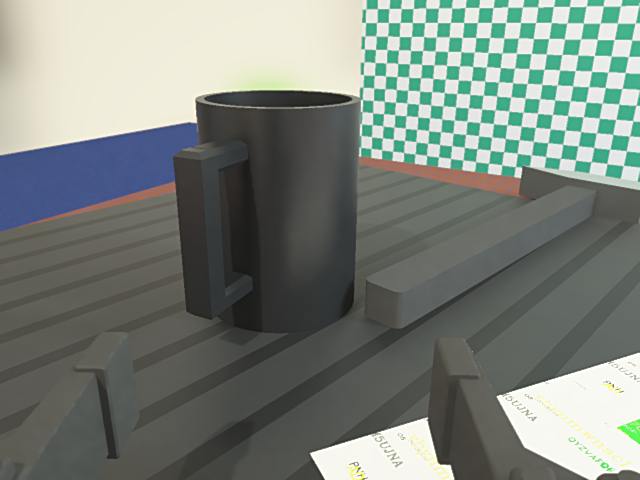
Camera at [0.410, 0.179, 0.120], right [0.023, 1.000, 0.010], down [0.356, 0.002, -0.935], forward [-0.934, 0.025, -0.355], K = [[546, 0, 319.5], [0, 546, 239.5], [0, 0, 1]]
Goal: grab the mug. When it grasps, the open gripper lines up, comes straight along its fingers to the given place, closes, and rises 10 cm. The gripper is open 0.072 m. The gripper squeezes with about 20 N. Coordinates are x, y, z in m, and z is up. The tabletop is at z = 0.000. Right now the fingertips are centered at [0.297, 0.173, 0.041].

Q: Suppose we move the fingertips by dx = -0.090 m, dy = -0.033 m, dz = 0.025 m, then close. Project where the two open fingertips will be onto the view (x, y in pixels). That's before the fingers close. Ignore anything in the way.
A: [110, 181] and [300, 184]

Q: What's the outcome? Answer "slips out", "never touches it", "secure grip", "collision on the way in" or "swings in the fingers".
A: secure grip

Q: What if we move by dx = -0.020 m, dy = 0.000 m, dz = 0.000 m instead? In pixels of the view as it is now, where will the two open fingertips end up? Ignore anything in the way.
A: [155, 334] and [415, 339]
